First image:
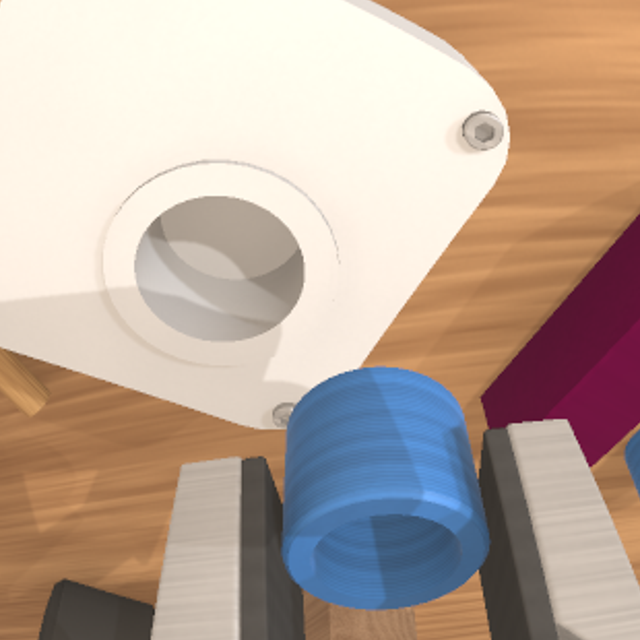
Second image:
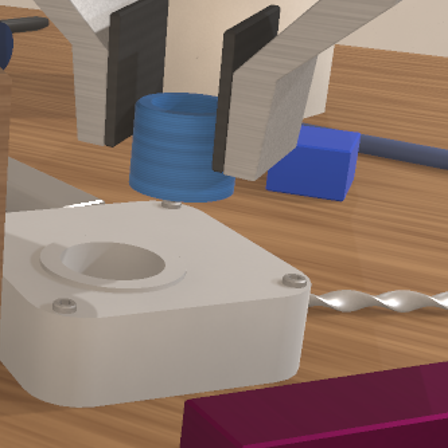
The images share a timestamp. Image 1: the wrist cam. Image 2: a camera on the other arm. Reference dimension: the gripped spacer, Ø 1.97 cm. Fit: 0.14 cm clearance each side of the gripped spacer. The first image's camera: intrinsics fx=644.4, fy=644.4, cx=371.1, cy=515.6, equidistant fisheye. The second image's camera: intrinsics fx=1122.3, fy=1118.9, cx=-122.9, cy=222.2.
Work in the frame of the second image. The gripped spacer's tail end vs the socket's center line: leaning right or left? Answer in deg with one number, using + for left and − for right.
0
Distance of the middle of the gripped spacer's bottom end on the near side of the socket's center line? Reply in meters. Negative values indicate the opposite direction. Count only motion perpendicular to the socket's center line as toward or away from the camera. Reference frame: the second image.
0.0167
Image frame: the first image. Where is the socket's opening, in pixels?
[218, 273]
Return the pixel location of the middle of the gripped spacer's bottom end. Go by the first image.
[376, 436]
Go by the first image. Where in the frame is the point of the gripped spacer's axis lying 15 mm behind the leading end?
[385, 548]
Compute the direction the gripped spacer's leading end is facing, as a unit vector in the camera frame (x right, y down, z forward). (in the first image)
[-0.06, -0.79, 0.61]
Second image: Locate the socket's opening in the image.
[112, 260]
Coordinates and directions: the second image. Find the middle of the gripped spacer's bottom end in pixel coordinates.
[180, 186]
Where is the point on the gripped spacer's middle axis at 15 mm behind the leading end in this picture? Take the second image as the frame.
[188, 111]
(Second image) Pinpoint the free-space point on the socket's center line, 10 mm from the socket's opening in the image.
[115, 216]
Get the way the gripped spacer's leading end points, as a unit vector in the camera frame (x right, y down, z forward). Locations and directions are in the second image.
[-0.01, 0.94, 0.34]
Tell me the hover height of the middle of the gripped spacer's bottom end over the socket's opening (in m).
0.0232 m
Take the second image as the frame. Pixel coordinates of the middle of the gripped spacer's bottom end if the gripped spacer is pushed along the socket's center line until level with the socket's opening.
[169, 295]
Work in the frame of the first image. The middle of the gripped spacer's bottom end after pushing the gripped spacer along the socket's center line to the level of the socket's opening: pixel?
[365, 316]
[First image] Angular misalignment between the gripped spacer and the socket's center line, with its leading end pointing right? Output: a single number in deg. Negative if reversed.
0
